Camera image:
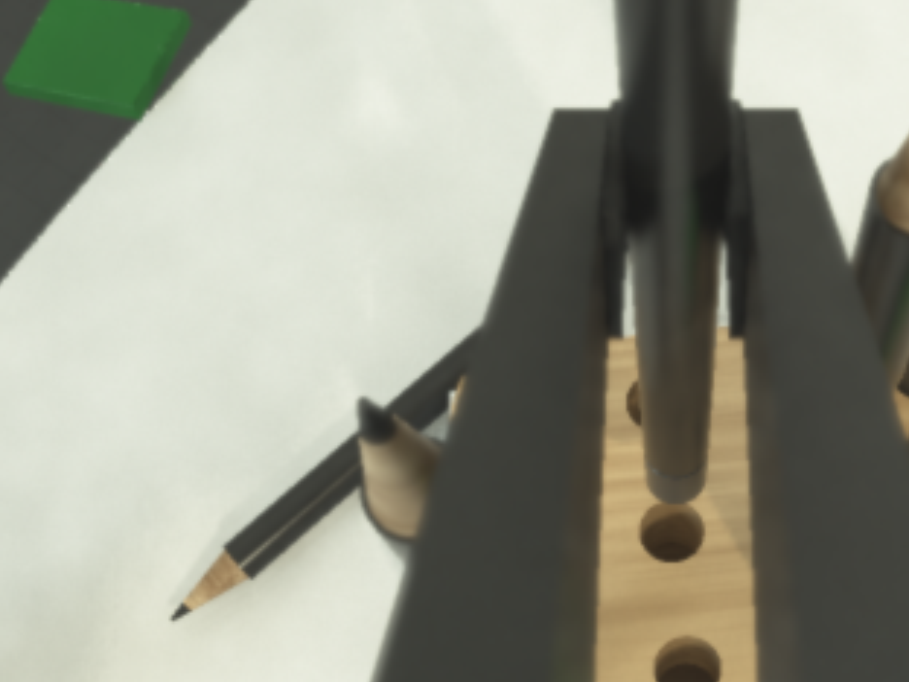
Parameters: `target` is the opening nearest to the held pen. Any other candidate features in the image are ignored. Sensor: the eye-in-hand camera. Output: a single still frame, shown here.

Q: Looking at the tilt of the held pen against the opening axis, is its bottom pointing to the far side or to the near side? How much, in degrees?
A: 0°
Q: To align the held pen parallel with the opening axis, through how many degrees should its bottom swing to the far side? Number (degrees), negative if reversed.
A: 0
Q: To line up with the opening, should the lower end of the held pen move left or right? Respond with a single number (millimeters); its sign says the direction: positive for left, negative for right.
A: 0.7
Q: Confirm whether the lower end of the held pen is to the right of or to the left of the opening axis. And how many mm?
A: 0.7 mm right
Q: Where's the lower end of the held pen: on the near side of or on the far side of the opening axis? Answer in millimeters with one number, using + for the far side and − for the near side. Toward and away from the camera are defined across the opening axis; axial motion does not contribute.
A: 4.3
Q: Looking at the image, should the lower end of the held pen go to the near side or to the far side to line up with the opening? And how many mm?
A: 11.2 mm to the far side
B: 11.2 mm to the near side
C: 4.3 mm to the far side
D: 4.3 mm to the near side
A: D
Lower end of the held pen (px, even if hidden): [675, 477]
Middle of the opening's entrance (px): [671, 531]
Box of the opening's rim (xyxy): [638, 500, 704, 562]
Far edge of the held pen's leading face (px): [675, 455]
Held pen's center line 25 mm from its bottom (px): [675, 418]
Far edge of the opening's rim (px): [671, 500]
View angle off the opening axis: 16°
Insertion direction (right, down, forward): [0.00, 0.53, 0.85]
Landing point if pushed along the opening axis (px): [675, 505]
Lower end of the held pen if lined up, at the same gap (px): [671, 505]
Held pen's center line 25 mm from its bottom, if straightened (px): [675, 418]
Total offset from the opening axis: 4.4 mm
